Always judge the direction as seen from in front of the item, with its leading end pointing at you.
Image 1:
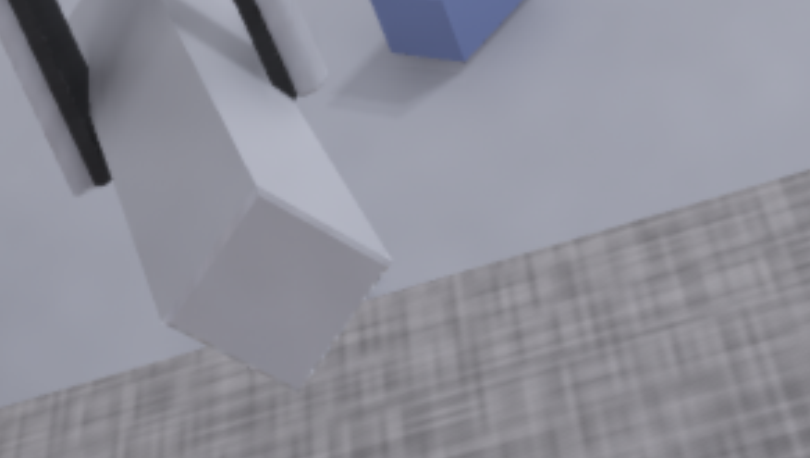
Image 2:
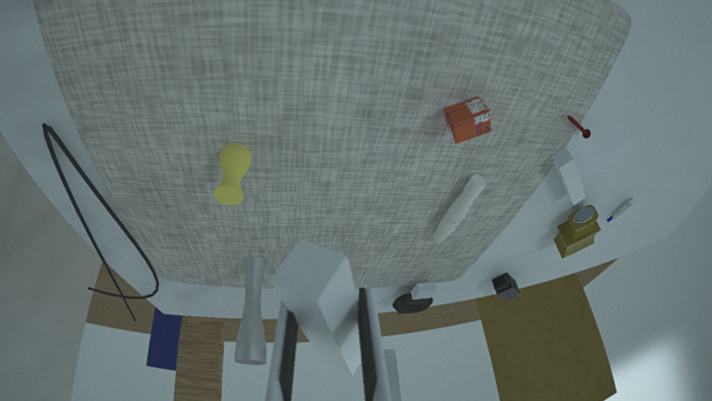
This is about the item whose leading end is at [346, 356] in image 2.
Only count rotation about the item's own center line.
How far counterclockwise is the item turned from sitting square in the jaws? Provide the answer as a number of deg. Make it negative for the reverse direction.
30

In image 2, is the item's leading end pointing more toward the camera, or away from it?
away

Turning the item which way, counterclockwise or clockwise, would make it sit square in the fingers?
clockwise
